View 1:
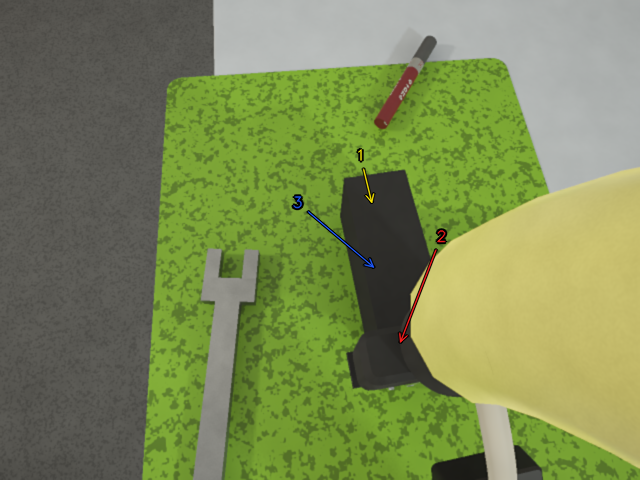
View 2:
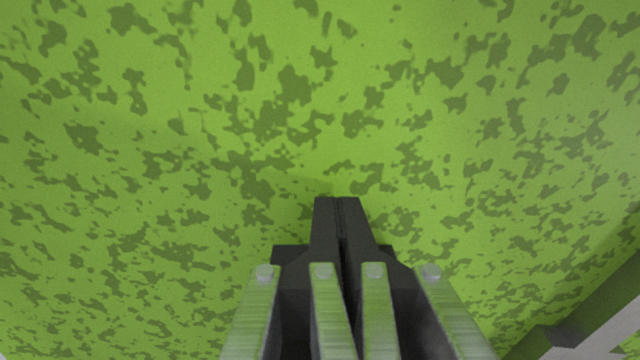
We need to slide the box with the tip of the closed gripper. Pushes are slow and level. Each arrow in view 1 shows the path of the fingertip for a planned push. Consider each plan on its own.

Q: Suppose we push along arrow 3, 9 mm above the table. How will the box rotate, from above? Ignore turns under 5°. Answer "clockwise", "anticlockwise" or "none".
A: clockwise

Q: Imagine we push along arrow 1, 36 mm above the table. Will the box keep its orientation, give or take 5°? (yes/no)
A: yes

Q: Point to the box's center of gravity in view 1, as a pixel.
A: [386, 263]
